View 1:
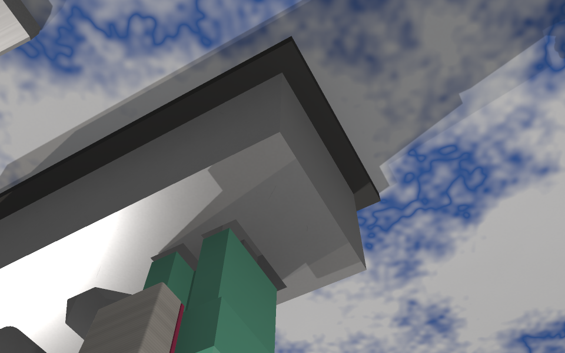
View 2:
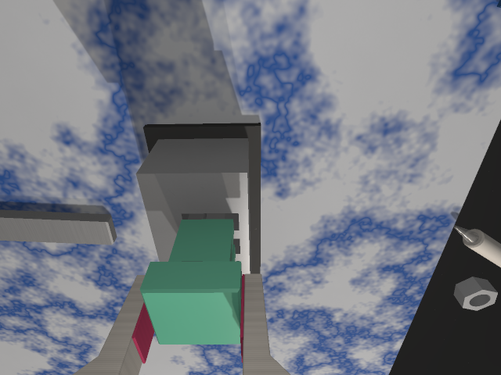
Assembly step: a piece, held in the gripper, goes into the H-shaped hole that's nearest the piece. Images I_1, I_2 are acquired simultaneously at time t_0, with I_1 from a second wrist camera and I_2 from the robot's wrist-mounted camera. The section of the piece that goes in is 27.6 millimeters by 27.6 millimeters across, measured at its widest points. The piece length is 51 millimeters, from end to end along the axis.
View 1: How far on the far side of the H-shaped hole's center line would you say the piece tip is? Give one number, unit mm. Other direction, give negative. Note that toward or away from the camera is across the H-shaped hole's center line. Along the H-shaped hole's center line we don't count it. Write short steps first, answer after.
View 1: tip at [215, 273], H-shaped hole at [220, 272]
View 2: tip at [210, 237], H-shaped hole at [212, 234]
Let g be the gap along the axis, d the offset away from view 1's camera, and s the offset to the right in view 1
s ≈ -1.2 mm
In view 1 it looks 0.4 mm out along the axis: 0.69 g + 0.73 d = 0.4
In view 2 it looks -1.1 mm across the axis (right is positive): 0.88 d + 0.47 s = -1.1
Solving: g = 1.2 mm, d = -0.6 mm
Answer: -0.6

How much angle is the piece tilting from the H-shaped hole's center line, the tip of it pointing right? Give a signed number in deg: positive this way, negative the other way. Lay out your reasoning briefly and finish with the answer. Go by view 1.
Tip at [215, 273]
20 mm back along its center line: [207, 323]
If it were straight, that would be at [207, 323]
The difference has a component of 0.2 px left
At about 3.64 px/mm, that's 0.2 / 3.64 = 0.1 mm
Its back end leans asin(0.1 / 20) = 0° that way
Answer: 0
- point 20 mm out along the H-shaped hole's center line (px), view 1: [212, 322]
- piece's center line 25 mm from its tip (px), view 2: [203, 272]
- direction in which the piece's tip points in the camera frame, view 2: [0.01, -0.55, 0.83]
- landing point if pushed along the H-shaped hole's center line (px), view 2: [210, 235]
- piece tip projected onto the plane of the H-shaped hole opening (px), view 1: [216, 270]
